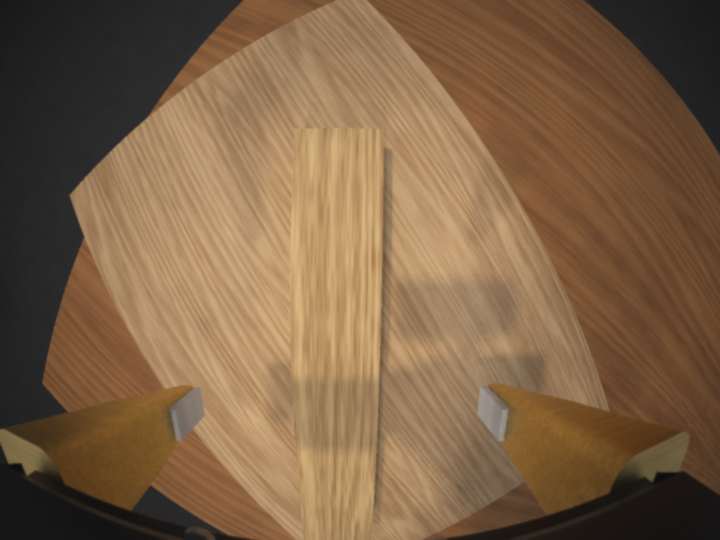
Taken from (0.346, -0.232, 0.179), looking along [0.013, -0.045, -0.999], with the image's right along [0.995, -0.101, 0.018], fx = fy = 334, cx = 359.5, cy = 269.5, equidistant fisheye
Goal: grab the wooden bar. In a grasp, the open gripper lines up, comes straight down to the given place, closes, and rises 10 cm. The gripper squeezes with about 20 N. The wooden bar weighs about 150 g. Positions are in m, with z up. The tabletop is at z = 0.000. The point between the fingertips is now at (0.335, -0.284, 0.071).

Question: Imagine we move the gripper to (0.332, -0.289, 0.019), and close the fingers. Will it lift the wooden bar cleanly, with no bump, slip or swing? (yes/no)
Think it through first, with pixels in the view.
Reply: Open fingertips: (240, 369) and (438, 368)
Their height above the table: 0.019 m
Way in: clear.
The fingers overlap it by 0.006 m from their tips.
Width at the pads: 0.042 m
Once gripped, the pads press on it head-on.
Weight: about 150 g
Center of mass: (336, 368), 0.001 m horizontally from the middle of where it's gripped
The pads can hold that.
Answer: yes

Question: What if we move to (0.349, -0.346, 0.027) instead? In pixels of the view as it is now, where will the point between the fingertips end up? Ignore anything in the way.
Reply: (382, 468)

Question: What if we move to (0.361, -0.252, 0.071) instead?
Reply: (403, 311)

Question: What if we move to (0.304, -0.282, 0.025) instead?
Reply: (279, 367)

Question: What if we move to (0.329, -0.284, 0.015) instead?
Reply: (331, 361)
